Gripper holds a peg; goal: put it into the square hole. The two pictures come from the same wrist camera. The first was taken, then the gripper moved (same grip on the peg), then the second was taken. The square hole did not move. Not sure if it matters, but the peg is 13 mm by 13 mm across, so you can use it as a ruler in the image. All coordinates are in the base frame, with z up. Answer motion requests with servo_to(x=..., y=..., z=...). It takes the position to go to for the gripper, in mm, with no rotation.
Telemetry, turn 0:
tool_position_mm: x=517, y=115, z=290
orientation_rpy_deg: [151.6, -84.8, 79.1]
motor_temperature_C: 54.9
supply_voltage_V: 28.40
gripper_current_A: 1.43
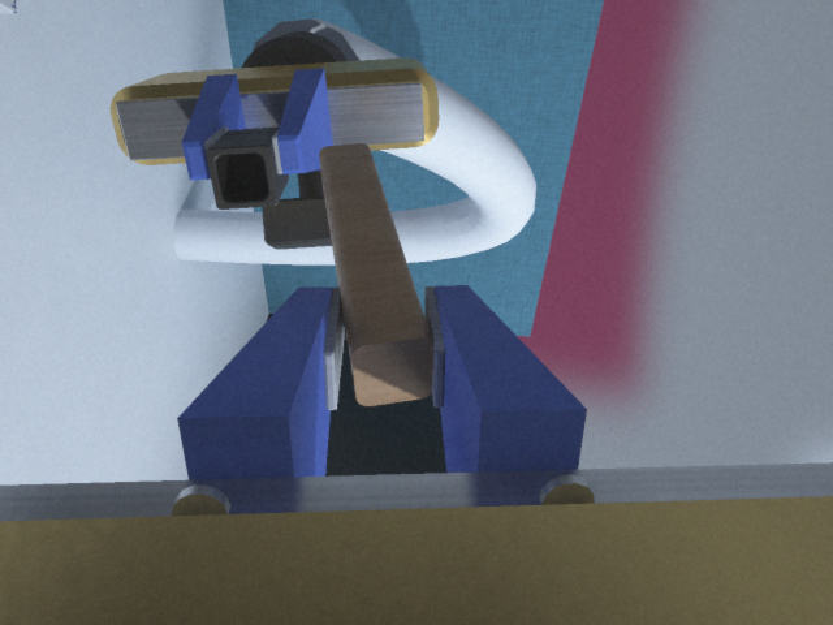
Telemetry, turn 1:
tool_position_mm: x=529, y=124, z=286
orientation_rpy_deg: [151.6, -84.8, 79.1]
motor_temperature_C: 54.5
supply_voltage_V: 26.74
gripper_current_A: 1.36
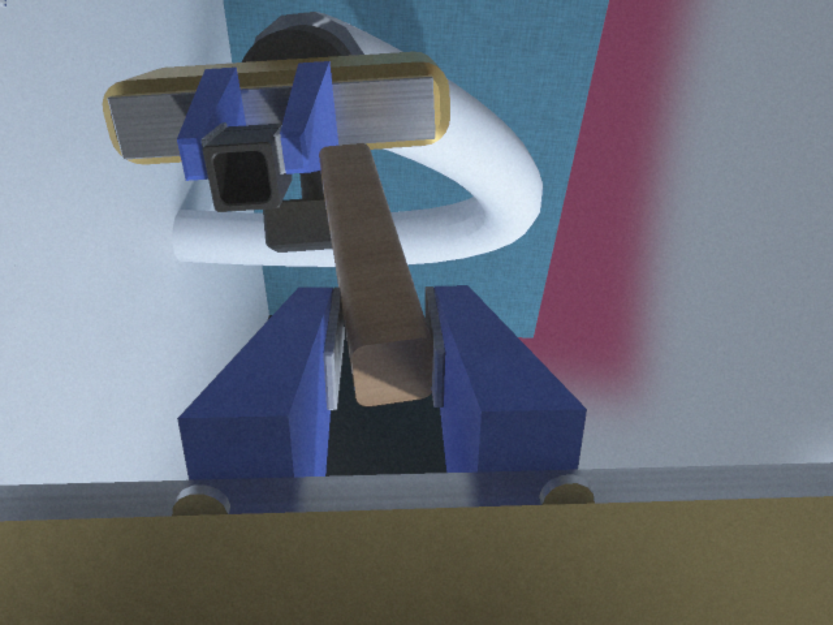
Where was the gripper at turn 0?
x=517, y=115, z=290

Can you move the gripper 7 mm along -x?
servo_to(x=522, y=124, z=286)

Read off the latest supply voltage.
26.74 V
